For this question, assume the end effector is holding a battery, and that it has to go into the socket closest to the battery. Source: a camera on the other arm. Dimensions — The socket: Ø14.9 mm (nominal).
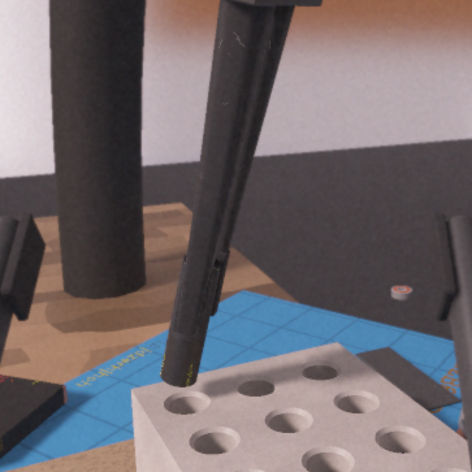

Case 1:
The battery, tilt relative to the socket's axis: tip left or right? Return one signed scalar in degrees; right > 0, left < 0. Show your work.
Tip at (178, 377)
10 mm back along its center line: (182, 355)
If it were straight, that would be at (177, 354)
The difference has a component of 5.6 px right
At about 2.64 px/mm, that's 5.6 / 2.64 = 2.1 mm
Its rear end leans asin(2.1 / 10) = 12° that way, so its tip points left
Answer: -12
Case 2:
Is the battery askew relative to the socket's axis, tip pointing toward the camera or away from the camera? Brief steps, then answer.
Tip at (178, 377)
10 mm back along its center line: (182, 355)
If it were straight, that would be at (177, 354)
The difference has a component of 0.8 px toward the camera
At about 1.15 px/mm, that's 0.8 / 1.15 = 0.7 mm
Its rear end leans asin(0.7 / 10) = 4° that way, so its tip points away from the camera
Answer: Away
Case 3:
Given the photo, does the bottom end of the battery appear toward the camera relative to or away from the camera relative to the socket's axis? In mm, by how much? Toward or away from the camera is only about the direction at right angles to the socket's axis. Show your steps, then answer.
Tip at (178, 377), socket at (187, 402)
Gap along the axis ≈ 8.1 mm
Pushed straight in, it lands at (179, 396)
Its miss has a component of 6.4 px away from the camera
Scale that way ≈ 1.29 px/mm
Offset = 6.4 / 1.29 = 5.0 mm
Answer: Away, 5.0 mm
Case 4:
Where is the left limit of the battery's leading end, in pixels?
(159, 375)
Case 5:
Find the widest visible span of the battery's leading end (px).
37 px
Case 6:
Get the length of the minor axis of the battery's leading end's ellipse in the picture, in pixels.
19 px
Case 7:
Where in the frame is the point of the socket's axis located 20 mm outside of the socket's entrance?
(184, 355)
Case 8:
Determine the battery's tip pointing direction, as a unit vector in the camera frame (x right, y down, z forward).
[-0.22, 0.93, 0.31]
